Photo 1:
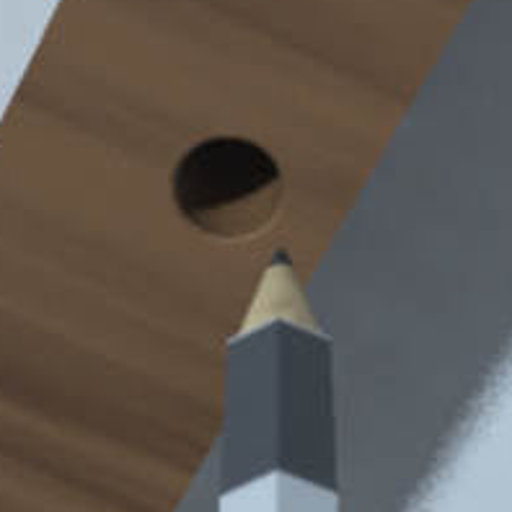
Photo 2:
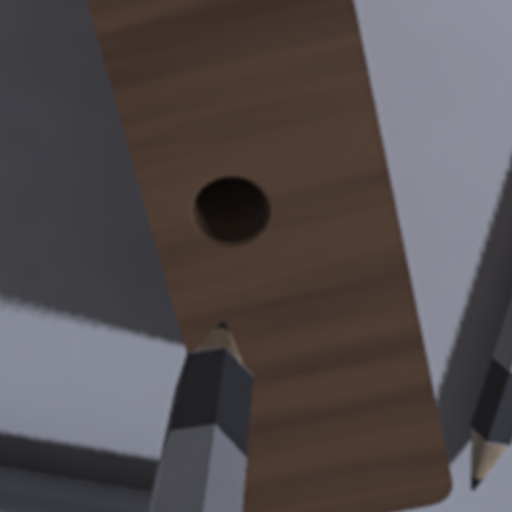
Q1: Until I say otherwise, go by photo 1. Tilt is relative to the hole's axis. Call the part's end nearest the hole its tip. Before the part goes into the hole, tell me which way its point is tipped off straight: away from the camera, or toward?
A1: Toward

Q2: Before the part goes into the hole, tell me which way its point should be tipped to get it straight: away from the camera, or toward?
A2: Away

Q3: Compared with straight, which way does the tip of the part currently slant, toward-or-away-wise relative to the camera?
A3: Toward the camera

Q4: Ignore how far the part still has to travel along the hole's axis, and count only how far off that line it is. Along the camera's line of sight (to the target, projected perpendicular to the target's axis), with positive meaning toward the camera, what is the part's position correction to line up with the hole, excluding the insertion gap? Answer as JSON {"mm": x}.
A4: {"mm": -2.8}

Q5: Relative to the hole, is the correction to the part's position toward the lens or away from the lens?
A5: Away from the lens

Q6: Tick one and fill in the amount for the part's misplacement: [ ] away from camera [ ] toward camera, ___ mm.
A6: Toward camera, 2.8 mm

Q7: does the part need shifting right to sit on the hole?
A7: no
